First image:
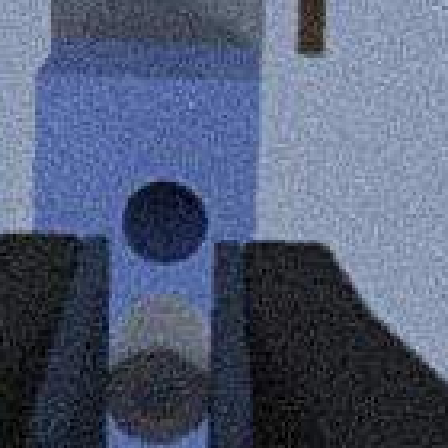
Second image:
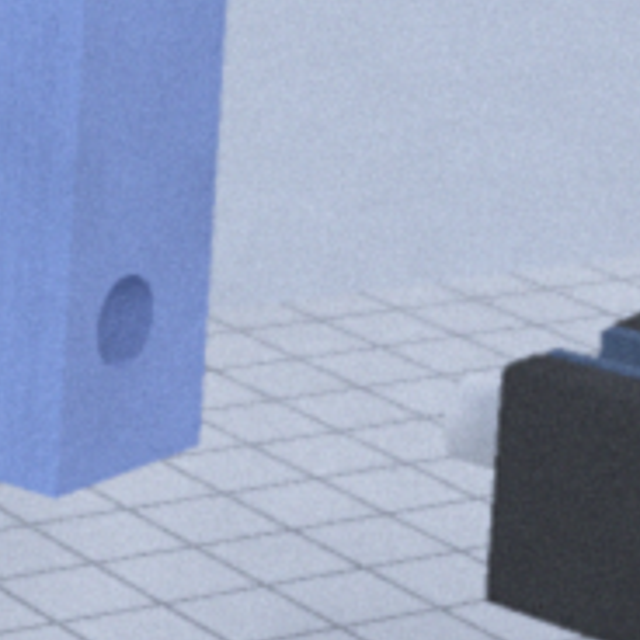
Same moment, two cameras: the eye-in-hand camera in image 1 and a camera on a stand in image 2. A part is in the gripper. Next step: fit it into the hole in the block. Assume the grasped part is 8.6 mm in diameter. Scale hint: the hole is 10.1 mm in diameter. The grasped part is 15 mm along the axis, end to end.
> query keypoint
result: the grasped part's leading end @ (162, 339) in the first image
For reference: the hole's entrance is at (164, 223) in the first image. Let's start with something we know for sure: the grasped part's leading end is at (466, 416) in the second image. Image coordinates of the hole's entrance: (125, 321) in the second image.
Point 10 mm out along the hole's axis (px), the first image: (161, 245)
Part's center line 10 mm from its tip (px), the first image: (159, 376)
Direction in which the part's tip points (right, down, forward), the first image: [0.01, -0.24, 0.97]
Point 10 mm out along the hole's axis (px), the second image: (203, 342)
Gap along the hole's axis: 42.5 mm
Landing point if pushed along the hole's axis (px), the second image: (119, 322)
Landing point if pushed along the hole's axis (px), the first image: (174, 224)
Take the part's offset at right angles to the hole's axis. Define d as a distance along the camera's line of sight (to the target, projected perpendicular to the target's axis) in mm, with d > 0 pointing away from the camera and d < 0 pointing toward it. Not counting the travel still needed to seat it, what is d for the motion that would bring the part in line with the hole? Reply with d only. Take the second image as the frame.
1.1
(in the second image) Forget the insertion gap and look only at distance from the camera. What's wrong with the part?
Too close to the camera.
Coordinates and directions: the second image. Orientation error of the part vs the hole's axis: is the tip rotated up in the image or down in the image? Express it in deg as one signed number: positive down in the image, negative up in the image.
0
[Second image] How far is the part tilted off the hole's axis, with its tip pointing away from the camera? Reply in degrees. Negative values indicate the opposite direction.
0
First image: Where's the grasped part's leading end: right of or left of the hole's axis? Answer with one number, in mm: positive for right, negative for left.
1.1
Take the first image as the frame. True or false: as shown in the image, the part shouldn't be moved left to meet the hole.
False
